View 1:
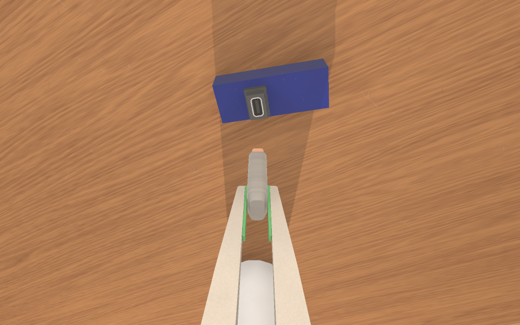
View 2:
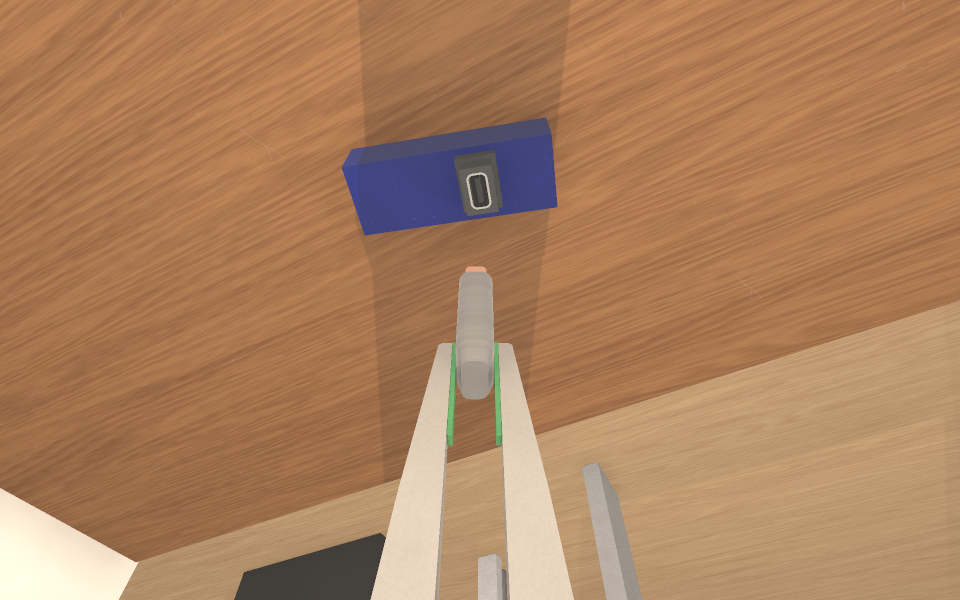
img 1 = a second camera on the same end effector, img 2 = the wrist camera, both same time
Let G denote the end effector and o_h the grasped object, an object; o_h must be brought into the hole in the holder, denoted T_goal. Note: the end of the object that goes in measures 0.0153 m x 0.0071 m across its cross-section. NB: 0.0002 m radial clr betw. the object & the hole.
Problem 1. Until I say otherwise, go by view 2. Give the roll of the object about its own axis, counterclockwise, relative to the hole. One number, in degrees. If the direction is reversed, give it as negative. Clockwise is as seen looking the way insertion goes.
-9
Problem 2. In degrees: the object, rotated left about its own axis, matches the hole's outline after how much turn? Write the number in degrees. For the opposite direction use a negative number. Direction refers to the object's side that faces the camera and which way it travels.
9
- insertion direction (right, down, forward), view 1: [0.00, -0.60, 0.80]
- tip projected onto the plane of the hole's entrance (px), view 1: (258, 107)
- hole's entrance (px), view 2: (479, 191)
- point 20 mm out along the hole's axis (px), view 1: (257, 118)
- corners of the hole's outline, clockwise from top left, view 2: (467, 176), (484, 173), (489, 205), (473, 208)
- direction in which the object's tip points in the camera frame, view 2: [0.00, -0.60, 0.80]
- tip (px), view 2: (476, 284)
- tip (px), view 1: (257, 158)
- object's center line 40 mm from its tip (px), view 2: (475, 366)
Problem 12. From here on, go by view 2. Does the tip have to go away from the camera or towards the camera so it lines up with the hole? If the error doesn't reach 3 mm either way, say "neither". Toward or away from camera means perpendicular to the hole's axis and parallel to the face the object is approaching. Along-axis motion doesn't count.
neither
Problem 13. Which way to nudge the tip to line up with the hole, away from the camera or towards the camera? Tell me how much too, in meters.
towards, 0.0002 m
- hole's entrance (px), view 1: (257, 107)
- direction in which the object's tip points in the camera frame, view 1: [0.00, -0.60, 0.80]
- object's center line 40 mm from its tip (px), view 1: (257, 202)
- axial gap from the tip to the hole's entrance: 0.0745 m
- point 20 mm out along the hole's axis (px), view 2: (479, 211)
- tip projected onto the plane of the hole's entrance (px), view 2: (477, 191)
